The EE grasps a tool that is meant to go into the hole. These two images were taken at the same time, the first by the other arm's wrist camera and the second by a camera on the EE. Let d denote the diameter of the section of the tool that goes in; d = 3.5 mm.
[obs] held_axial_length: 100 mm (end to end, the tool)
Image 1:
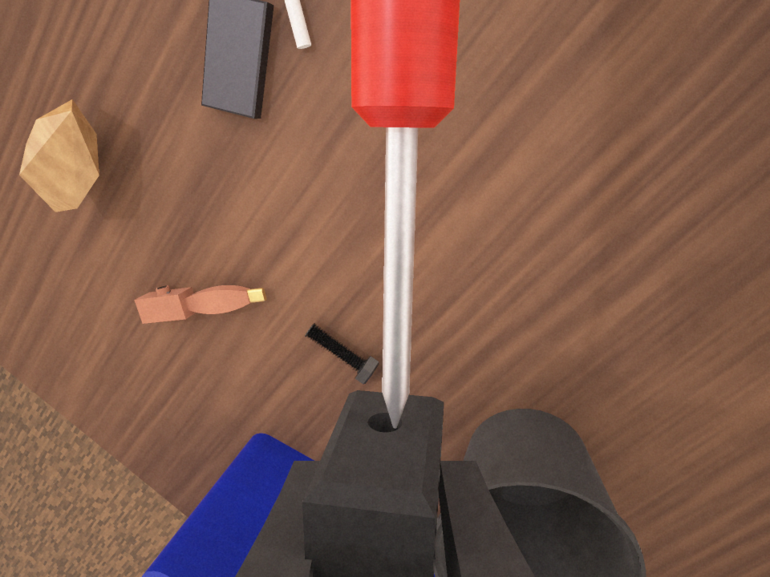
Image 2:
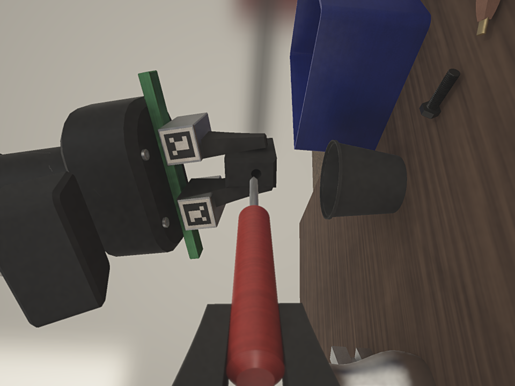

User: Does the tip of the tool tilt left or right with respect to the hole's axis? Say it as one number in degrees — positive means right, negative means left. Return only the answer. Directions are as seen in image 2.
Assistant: 0
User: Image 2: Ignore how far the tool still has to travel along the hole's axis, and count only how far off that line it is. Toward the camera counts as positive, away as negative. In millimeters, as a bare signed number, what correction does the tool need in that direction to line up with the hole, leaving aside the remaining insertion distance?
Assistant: 1
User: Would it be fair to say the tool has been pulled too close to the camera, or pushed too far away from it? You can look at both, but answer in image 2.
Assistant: pushed
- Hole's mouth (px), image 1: (385, 422)
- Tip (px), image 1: (394, 427)
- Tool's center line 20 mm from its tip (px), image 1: (398, 282)
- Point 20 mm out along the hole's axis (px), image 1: (387, 280)
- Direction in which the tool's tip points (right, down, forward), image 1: [-0.01, 0.95, 0.31]
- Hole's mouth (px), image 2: (256, 173)
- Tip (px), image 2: (253, 177)
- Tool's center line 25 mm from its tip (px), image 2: (253, 200)
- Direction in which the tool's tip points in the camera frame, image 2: [-0.01, -0.41, 0.91]
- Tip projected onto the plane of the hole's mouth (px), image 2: (253, 176)
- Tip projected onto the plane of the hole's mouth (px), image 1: (394, 428)
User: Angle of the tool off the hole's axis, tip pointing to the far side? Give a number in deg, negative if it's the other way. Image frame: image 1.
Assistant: 0
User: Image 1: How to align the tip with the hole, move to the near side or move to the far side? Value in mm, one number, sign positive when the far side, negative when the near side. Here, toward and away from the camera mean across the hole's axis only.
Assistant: 1
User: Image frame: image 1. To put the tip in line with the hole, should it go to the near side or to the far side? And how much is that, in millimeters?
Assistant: 1 mm to the far side
